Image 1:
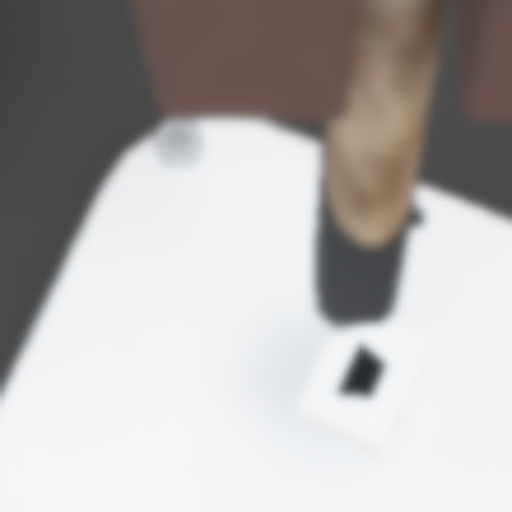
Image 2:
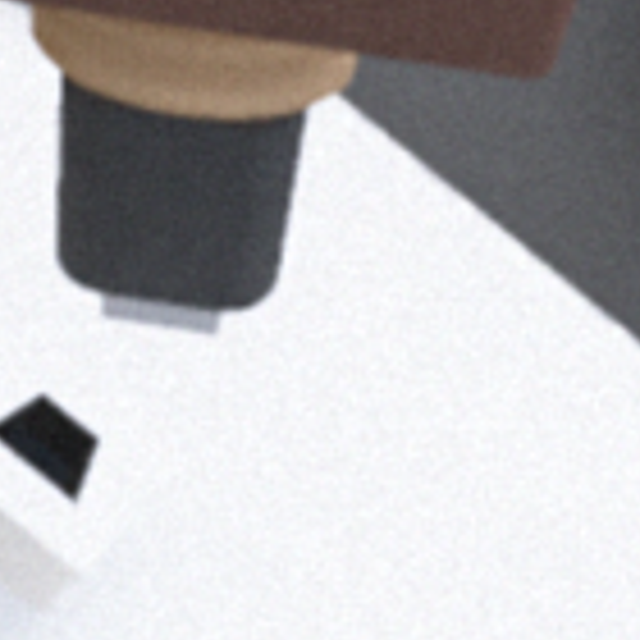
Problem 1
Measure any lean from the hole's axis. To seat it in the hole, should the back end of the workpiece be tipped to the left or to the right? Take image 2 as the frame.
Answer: right
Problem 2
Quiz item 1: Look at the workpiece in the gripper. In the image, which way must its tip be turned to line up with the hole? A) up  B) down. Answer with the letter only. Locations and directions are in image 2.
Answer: A
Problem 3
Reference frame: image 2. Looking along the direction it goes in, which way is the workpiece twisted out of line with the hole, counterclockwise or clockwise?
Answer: It's twisted 26° counterclockwise out of line.
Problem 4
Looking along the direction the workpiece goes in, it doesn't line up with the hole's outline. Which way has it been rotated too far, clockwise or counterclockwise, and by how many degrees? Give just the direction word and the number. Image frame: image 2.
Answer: counterclockwise 26
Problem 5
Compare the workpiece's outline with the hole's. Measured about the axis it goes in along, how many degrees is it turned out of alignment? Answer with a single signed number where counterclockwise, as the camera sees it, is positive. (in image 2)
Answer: +26 degrees
